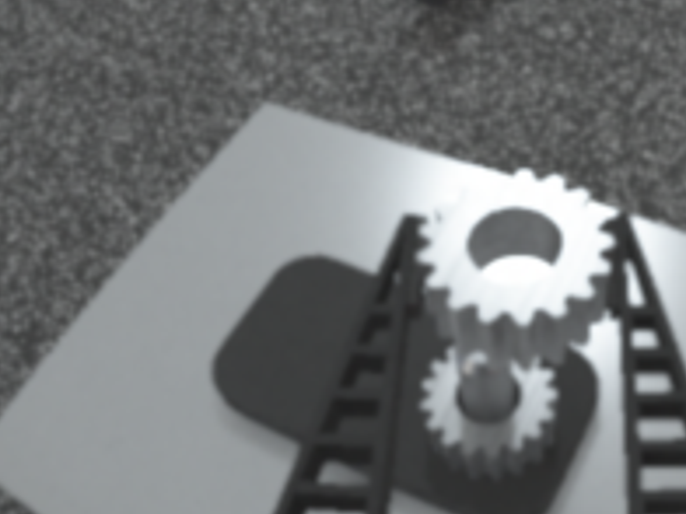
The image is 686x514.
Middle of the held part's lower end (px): [518, 294]
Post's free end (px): [481, 346]
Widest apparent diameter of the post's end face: 37 px
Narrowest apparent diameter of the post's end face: 31 px
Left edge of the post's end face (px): [463, 348]
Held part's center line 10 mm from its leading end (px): [516, 256]
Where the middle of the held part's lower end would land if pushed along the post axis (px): [524, 387]

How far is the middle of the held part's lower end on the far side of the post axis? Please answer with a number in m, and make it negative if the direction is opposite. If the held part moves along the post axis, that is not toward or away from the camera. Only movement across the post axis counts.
-0.0101

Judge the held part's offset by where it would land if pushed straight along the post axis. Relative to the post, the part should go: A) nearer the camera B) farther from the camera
B
